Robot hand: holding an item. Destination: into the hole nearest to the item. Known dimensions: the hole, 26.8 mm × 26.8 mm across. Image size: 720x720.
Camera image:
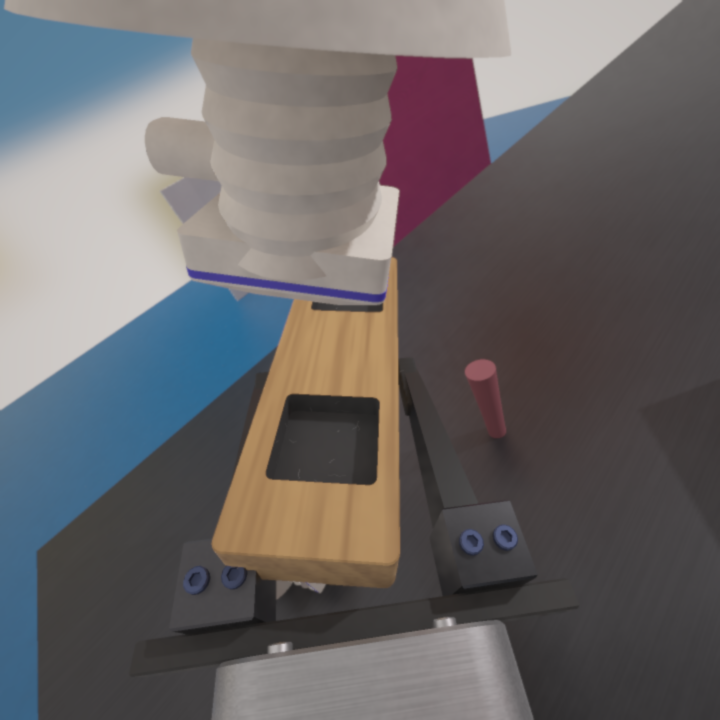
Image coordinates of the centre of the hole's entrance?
(327, 434)
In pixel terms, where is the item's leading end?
(306, 275)
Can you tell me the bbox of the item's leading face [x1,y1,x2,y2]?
[250, 250, 354, 305]
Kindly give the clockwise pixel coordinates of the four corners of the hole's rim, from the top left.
(287, 393), (380, 397), (377, 485), (263, 479)
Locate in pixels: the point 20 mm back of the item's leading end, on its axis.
(303, 133)
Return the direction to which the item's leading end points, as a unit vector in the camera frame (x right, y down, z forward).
[-0.08, 0.73, 0.68]
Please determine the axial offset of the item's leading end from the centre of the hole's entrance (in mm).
48.9
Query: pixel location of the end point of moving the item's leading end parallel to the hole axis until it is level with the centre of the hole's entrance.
(327, 445)
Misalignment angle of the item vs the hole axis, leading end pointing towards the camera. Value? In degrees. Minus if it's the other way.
0
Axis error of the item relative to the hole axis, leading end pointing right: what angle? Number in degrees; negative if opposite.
-5
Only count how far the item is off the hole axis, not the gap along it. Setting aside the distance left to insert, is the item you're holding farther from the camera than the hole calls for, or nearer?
Nearer
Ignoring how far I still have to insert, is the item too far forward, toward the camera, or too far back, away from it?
It's too far forward.
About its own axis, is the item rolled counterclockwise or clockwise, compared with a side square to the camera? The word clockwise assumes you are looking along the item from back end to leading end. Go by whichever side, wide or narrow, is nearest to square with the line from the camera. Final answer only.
Clockwise
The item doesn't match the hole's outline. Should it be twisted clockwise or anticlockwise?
anticlockwise
